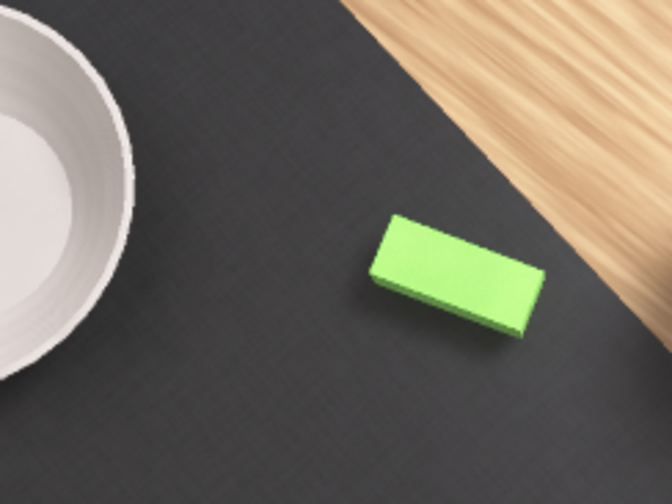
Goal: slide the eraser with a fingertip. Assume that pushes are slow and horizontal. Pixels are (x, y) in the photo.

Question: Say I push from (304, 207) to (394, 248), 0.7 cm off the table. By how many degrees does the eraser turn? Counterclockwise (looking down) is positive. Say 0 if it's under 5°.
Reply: 0
